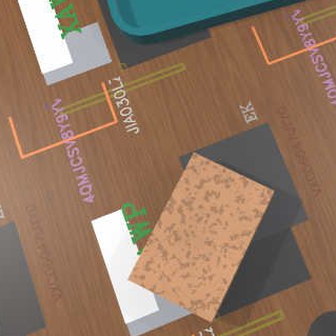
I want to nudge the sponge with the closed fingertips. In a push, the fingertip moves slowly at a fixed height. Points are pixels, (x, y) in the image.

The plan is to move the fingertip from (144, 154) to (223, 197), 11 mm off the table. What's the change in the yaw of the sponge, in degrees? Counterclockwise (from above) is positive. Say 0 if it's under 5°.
-32
